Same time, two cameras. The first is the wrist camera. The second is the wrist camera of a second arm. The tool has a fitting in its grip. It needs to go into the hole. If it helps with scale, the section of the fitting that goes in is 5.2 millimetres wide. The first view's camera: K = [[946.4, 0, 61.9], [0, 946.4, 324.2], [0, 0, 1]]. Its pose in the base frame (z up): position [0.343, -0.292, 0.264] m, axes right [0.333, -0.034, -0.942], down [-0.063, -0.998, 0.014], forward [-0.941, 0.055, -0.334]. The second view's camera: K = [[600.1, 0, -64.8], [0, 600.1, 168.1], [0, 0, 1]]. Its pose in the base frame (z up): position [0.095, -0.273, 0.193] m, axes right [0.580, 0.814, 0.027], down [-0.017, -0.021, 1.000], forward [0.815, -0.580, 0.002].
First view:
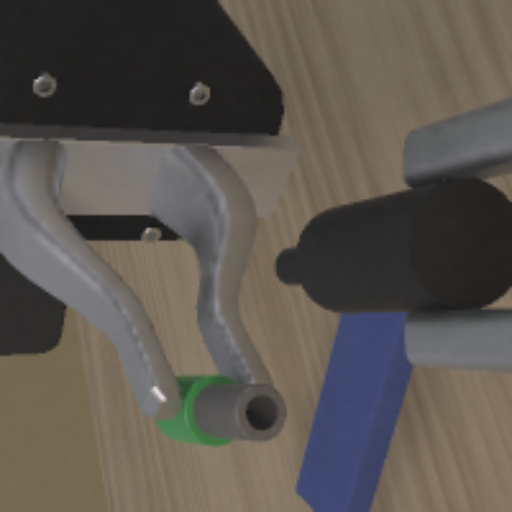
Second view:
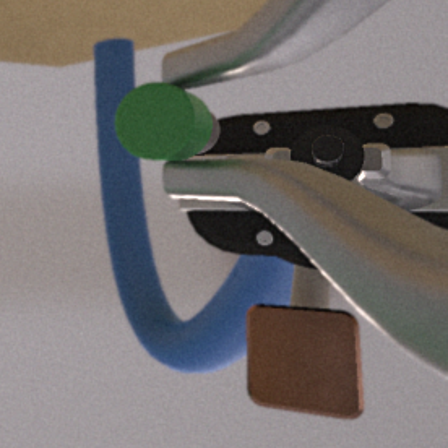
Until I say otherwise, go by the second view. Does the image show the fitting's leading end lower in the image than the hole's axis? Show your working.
Tip at (327, 148), hole at (194, 130)
Gap along the axis ≈ 16.0 mm
Pushed straight in, it lands at (323, 145)
Its miss has a component of 18.3 px down in the image
Scale that way ≈ 5.57 px/mm
Offset = 18.3 / 5.57 = 3.3 mm
Answer: yes
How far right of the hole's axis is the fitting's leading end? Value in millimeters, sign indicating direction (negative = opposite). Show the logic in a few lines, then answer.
Tip at (327, 148), hole at (194, 130)
Gap along the axis ≈ 16.0 mm
Pushed straight in, it lands at (323, 145)
Its miss has a component of 128.2 px right
Scale that way ≈ 6.26 px/mm
Offset = 128.2 / 6.26 = 20.5 mm
Answer: 20.5
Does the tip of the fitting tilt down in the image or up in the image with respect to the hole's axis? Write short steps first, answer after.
Tip at (327, 148)
30 mm back along its center line: (325, 163)
If it were straight, that would be at (333, 152)
The difference has a component of 11.0 px down in the image
At about 4.3 px/mm, that's 11.0 / 4.3 = 2.6 mm
Its rear end leans asin(2.6 / 30) = 5° that way, so its tip points up in the image
Answer: up
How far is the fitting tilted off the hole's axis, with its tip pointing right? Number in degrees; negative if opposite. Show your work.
Tip at (327, 148)
30 mm back along its center line: (325, 163)
If it were straight, that would be at (333, 152)
The difference has a component of 8.7 px left
At about 5.14 px/mm, that's 8.7 / 5.14 = 1.7 mm
Its rear end leans asin(1.7 / 30) = 3° that way, so its tip points right
Answer: 3
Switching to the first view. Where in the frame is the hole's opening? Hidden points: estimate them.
(262, 412)
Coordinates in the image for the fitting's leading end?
(291, 266)
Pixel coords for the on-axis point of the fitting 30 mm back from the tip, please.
(424, 249)
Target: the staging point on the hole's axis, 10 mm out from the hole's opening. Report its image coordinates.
(298, 414)
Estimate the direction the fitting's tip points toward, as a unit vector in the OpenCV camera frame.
[-0.23, 0.00, 0.97]
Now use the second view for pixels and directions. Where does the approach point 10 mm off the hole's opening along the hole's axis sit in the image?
(205, 133)
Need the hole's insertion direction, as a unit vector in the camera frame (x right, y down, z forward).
[-0.58, 0.00, -0.81]
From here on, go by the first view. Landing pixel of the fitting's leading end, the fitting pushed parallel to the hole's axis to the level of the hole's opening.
(234, 279)
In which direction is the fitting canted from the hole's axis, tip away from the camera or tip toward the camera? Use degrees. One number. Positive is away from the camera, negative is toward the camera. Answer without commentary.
5
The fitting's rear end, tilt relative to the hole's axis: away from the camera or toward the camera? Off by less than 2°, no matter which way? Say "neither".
toward
